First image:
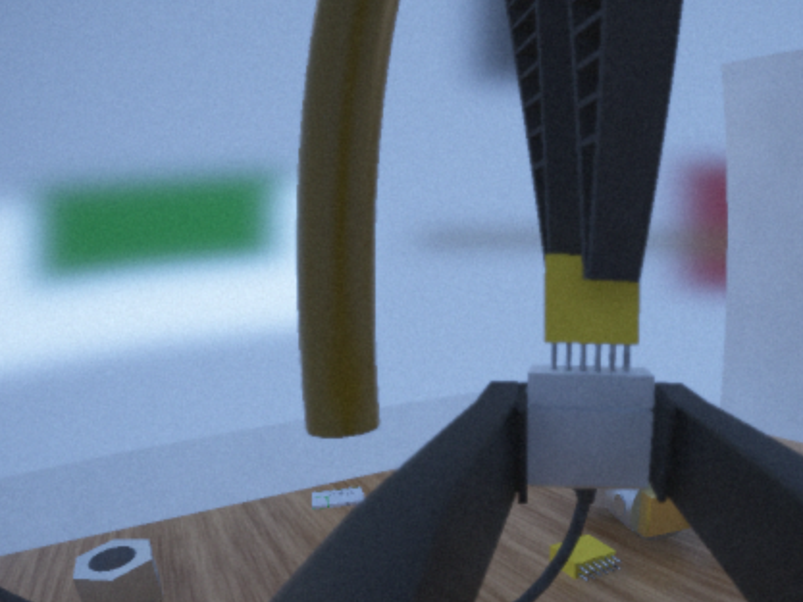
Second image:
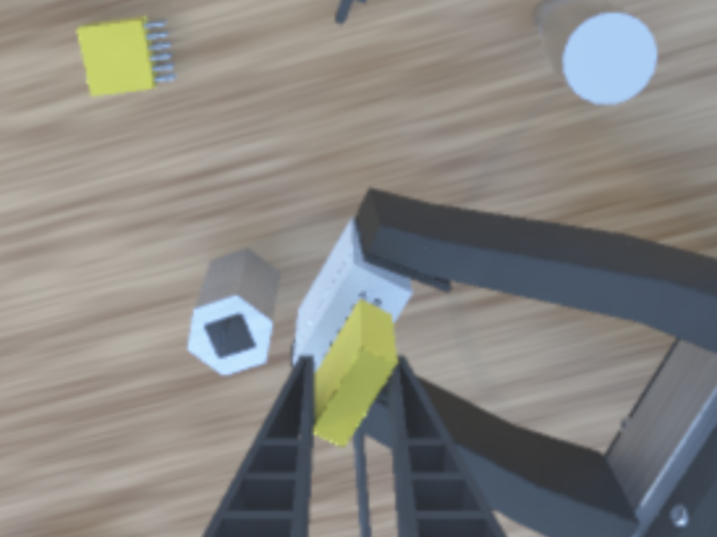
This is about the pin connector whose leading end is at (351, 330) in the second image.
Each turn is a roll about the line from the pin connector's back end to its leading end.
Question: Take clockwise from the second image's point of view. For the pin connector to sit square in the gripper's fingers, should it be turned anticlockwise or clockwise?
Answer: anticlockwise

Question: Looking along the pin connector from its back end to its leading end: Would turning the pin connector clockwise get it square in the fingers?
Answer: no

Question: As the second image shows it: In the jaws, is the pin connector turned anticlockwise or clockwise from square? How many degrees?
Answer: 28.3° clockwise

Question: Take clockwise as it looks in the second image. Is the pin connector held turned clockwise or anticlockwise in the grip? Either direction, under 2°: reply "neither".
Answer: clockwise
